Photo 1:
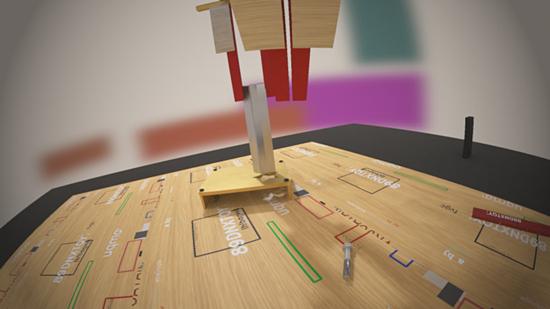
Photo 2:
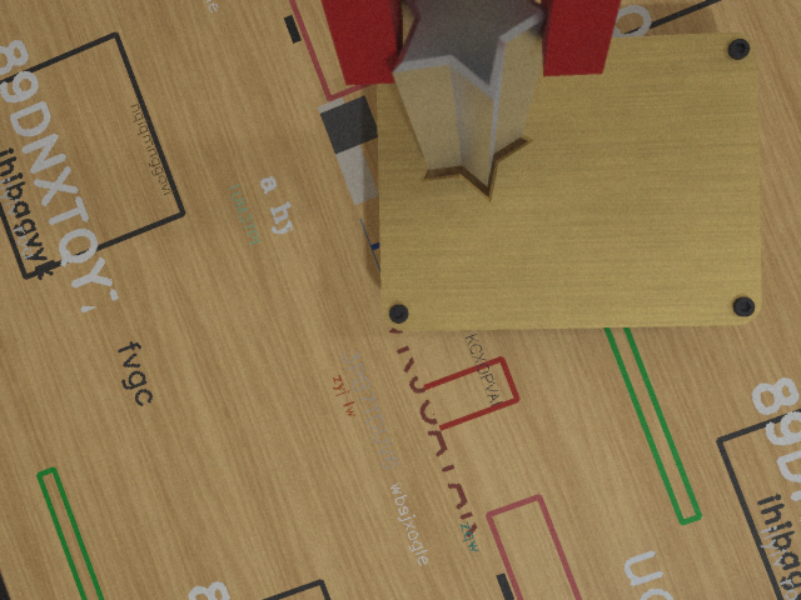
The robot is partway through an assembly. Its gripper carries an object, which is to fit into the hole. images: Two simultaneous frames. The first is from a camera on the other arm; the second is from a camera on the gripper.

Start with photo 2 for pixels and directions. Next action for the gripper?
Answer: It's lined up and straight, so guide it straight in.
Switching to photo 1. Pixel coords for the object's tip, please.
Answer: (265, 171)
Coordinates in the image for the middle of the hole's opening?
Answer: (266, 175)
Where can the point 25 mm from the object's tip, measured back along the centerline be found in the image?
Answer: (263, 152)
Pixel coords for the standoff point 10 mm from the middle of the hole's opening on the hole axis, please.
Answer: (265, 168)
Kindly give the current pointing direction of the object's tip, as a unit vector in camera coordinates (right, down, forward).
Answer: [0.12, 0.96, 0.26]
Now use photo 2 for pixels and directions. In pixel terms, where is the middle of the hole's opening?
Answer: (469, 142)
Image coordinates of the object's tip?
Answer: (470, 138)
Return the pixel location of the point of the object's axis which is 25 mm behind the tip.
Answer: (469, 121)
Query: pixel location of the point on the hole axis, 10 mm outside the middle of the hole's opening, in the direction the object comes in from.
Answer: (469, 136)
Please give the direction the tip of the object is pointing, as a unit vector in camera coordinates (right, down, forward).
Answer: [0.09, 0.00, 1.00]
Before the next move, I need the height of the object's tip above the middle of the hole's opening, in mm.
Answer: 5.9
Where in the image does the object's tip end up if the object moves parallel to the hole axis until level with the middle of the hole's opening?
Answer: (470, 142)
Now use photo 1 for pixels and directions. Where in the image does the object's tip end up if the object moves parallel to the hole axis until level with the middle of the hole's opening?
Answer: (266, 175)
